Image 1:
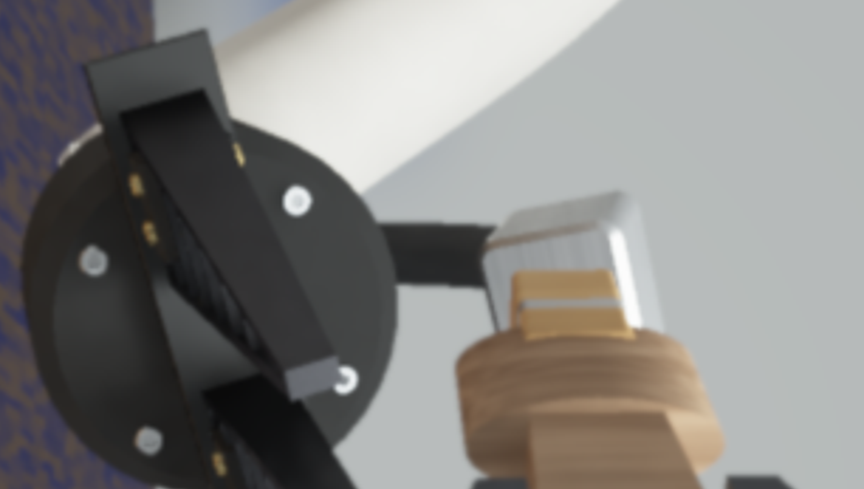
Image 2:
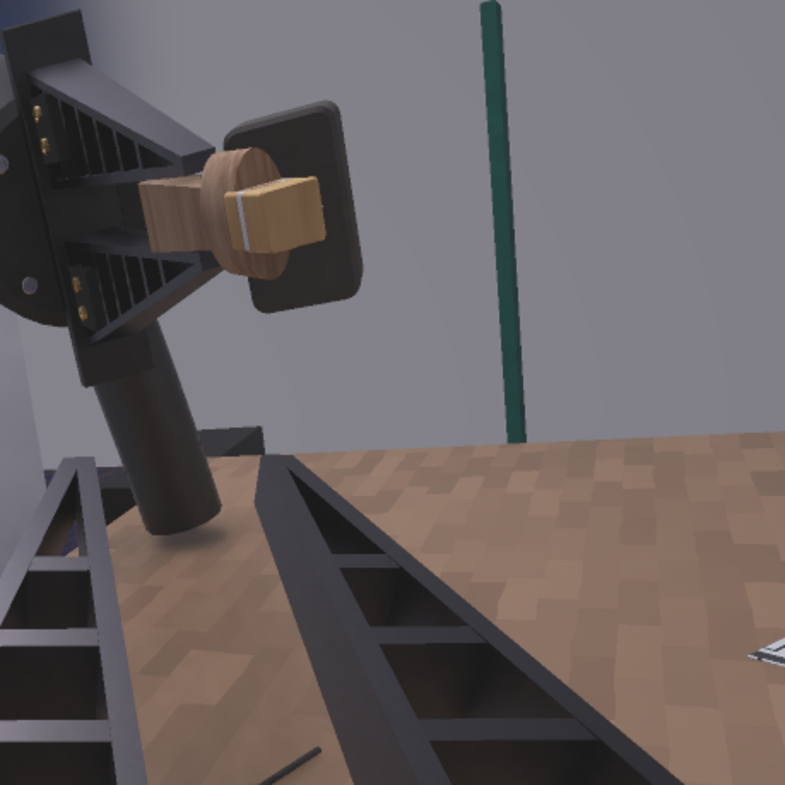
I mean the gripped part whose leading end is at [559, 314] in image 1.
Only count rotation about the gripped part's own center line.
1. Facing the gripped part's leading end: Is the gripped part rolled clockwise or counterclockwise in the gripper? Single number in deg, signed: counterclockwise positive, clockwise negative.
0
